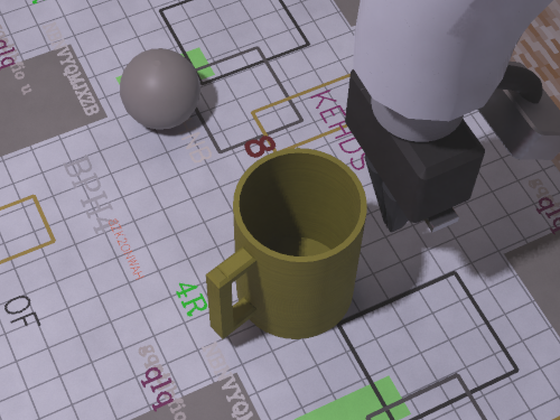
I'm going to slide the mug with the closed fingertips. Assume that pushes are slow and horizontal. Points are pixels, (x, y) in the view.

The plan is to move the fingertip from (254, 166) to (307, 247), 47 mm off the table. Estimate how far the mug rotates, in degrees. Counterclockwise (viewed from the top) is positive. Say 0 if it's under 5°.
-15
